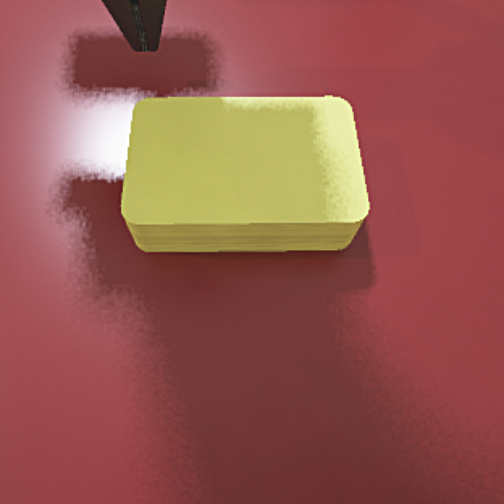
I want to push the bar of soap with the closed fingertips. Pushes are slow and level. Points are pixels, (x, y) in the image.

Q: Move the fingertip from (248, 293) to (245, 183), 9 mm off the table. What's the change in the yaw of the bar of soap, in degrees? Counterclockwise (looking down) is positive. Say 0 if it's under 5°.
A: 0
